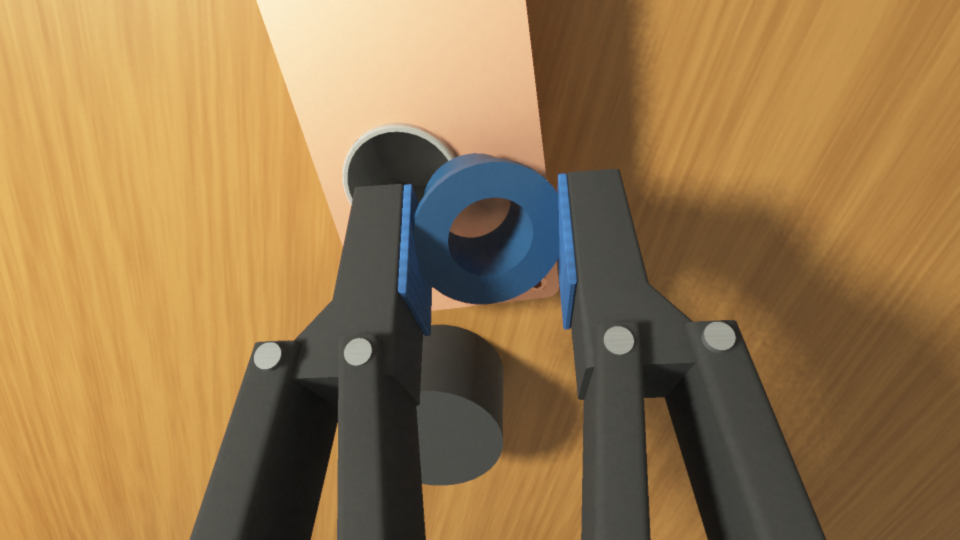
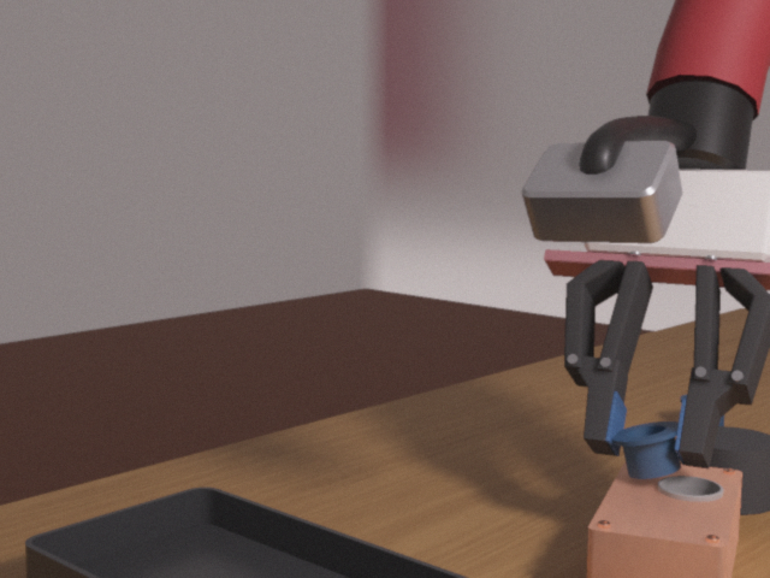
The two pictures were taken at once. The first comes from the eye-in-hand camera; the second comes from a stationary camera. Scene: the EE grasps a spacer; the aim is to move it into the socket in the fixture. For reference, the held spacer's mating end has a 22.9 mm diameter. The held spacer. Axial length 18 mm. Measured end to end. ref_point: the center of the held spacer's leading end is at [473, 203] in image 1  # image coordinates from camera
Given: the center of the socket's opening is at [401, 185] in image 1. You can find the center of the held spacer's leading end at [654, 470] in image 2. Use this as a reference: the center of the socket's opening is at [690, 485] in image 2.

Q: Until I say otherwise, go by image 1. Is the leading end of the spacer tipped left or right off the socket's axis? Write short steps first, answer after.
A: Leading end at [473, 203]
10 mm back along its center line: [482, 221]
If it were straight, that would be at [471, 223]
The difference has a component of 10.7 px right
At about 4.81 px/mm, that's 10.7 / 4.81 = 2.2 mm
Its tail end leans asin(2.2 / 10) = 13° that way, so its leading end points left
Answer: left

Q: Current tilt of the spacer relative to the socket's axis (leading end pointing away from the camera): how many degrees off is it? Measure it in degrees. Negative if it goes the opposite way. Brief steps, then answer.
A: Leading end at [473, 203]
10 mm back along its center line: [482, 221]
If it were straight, that would be at [471, 223]
The difference has a component of 4.4 px closer to the camera
At about 4.31 px/mm, that's 4.4 / 4.31 = 1.0 mm
Its tail end leans asin(1.0 / 10) = 6° that way, so its leading end points farther from the camera
Answer: +6

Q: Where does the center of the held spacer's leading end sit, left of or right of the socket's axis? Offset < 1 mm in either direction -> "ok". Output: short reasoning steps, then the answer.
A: Leading end at [473, 203], socket at [401, 185]
Gap along the axis ≈ 2.9 mm
Pushed straight in, it lands at [474, 197]
Its miss has a component of 73.6 px right
Scale that way ≈ 4.44 px/mm
Offset = 73.6 / 4.44 = 16.6 mm
Answer: right

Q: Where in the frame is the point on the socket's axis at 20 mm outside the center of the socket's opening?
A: [384, 226]

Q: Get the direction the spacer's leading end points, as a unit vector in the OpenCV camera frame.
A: [-0.20, -0.49, 0.85]

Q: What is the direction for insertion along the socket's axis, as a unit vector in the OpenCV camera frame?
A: [0.04, -0.53, 0.85]

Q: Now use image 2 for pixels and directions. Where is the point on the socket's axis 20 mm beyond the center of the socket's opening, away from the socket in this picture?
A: [692, 440]

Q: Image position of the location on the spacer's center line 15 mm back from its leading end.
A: [647, 437]

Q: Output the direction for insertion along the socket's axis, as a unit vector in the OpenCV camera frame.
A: [-0.01, 0.99, 0.15]

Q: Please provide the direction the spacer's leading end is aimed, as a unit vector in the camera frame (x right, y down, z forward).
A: [0.22, 0.97, 0.06]

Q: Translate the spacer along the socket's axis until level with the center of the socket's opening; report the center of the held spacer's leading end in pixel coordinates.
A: [654, 477]

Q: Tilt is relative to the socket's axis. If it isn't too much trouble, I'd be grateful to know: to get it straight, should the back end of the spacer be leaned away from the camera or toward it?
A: Toward

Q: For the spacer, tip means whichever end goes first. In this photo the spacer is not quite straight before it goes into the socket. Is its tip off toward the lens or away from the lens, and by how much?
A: Toward the lens, 2°

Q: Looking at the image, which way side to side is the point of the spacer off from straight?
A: Right

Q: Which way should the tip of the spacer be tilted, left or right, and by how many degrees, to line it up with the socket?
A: Left, 14 degrees
